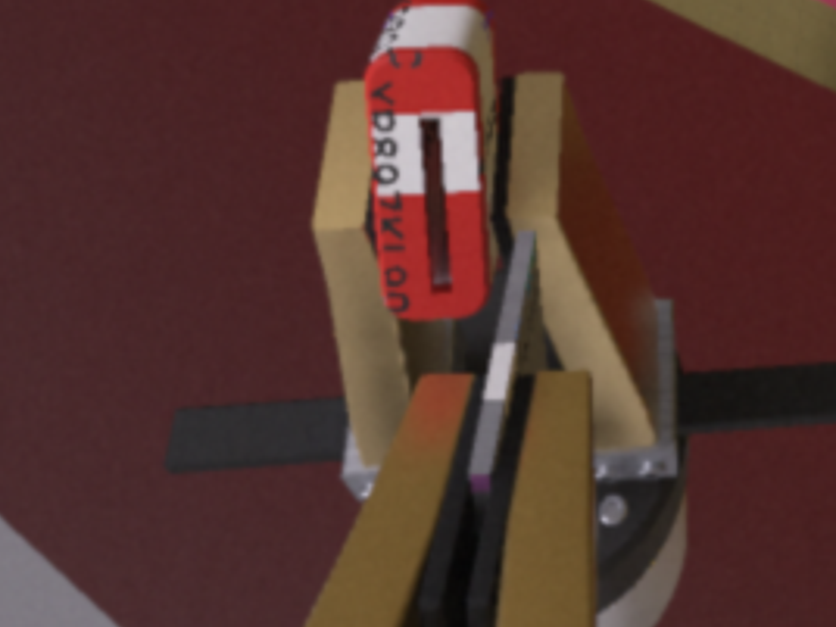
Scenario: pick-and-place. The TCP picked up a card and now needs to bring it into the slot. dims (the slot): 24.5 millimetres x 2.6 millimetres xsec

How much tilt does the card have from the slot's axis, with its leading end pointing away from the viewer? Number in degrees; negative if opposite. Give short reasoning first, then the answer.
Leading end at (533, 302)
10 mm back along its center line: (521, 371)
If it were straight, that would be at (525, 359)
The difference has a component of 13.2 px away from the viewer
At about 7.37 px/mm, that's 13.2 / 7.37 = 1.8 mm
Its tail end leans asin(1.8 / 10) = 10° that way, so its leading end points toward the viewer
Answer: -10
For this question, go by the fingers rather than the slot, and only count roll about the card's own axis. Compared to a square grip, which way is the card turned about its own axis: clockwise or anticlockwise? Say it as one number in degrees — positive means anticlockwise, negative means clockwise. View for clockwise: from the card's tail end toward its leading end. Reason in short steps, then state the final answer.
Across its leading end, its midline runs from (524, 302) to (542, 302)
Square in the fingers, that would run from (524, 302) to (542, 302)
So it's rolled about 0°
Answer: 0
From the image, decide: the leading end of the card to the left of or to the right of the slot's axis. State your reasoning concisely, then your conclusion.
Leading end at (533, 302), slot at (435, 207)
Gap along the axis ≈ 2.2 mm
Pushed straight in, it lands at (535, 291)
Its miss has a component of 114.4 px to the right
Scale that way ≈ 8.24 px/mm
Offset = 114.4 / 8.24 = 13.9 mm
Answer: Right
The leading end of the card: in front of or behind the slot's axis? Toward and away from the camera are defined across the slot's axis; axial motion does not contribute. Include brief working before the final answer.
Leading end at (533, 302), slot at (435, 207)
Gap along the axis ≈ 2.2 mm
Pushed straight in, it lands at (535, 291)
Its miss has a component of 70.6 px away from the viewer
Scale that way ≈ 7.11 px/mm
Offset = 70.6 / 7.11 = 9.9 mm
Answer: Behind
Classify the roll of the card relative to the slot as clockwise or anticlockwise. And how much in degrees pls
0 degrees
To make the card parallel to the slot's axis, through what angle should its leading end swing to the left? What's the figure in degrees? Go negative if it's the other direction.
1
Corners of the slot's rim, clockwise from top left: (418, 117), (440, 116), (452, 293), (430, 294)
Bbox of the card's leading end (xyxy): [518, 229, 547, 371]
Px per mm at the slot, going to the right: 8.4
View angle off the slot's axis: 35 degrees
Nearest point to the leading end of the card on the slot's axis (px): (432, 217)
